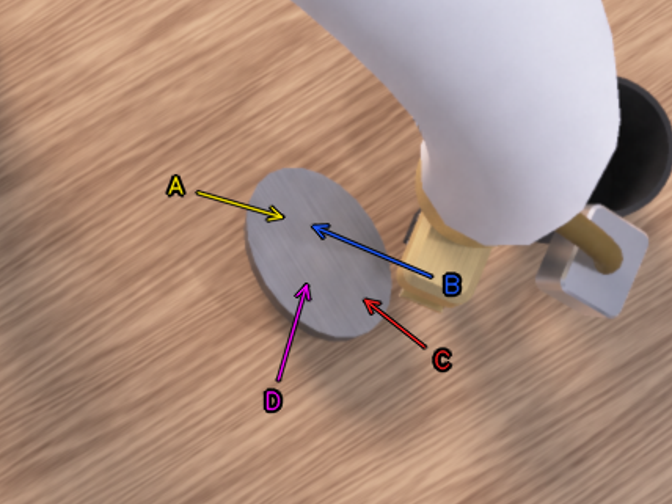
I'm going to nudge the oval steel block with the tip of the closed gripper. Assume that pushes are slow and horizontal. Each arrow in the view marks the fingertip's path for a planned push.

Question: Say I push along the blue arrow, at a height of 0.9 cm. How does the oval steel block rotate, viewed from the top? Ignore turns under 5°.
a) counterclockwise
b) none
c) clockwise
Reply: a
